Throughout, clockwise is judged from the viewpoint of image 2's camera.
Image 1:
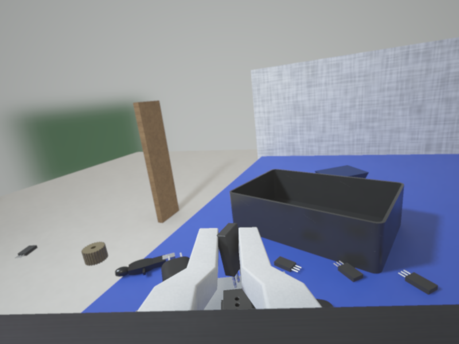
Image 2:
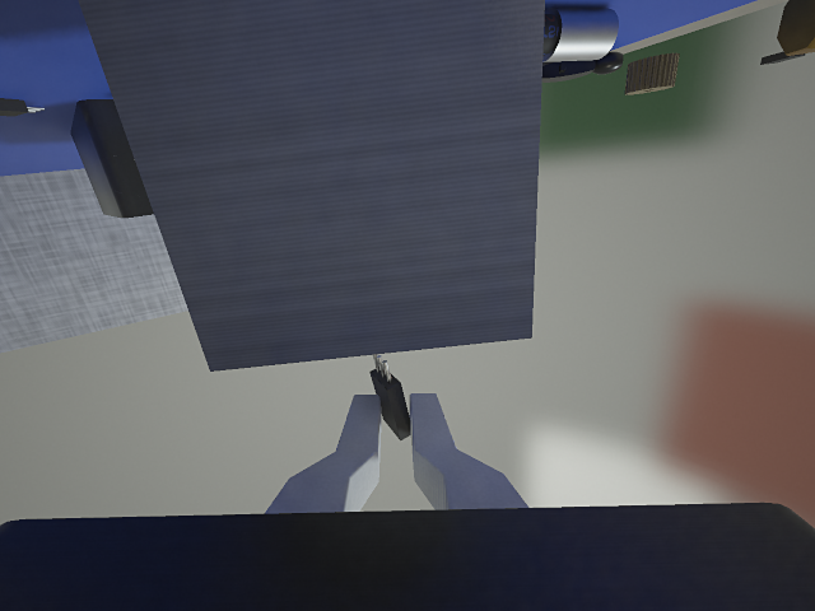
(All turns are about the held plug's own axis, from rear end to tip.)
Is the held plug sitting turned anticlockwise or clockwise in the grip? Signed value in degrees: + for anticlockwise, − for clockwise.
27.4
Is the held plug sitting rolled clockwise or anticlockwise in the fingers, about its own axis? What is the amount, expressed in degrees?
Anticlockwise, 27.4°
